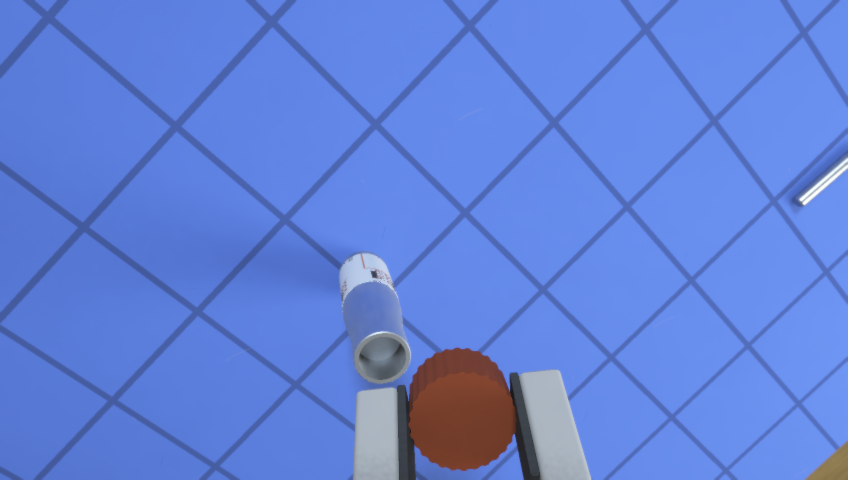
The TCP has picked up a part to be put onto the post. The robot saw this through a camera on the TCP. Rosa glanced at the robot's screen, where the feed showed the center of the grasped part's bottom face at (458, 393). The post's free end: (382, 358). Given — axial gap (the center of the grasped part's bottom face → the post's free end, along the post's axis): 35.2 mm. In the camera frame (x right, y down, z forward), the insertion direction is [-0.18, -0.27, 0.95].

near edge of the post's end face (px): (373, 333)
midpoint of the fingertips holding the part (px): (459, 397)
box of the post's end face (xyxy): [353, 332, 411, 384]
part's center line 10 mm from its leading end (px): (461, 413)
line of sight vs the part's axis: 27.7°
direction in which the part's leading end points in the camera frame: [-0.02, -0.21, 0.98]
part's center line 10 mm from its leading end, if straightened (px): (467, 415)
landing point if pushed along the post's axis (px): (432, 335)
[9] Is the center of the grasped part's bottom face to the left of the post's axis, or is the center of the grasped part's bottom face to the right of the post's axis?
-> right
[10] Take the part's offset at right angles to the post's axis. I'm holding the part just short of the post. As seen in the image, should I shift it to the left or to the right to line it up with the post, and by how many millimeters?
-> To the left, 17.4 mm
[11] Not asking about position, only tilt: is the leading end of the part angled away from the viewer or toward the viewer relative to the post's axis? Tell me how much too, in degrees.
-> 6.2° away
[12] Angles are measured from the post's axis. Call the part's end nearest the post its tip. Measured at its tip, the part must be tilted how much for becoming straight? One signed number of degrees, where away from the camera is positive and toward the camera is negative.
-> -6.2°
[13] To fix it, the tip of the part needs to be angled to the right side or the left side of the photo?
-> It needs to be angled to the left side.
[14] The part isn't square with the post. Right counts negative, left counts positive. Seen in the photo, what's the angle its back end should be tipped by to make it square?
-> -7.4°
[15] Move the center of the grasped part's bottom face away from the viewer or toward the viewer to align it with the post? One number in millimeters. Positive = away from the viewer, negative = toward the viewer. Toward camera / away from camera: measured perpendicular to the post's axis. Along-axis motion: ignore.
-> 1.9
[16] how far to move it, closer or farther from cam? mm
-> farther, 1.9 mm
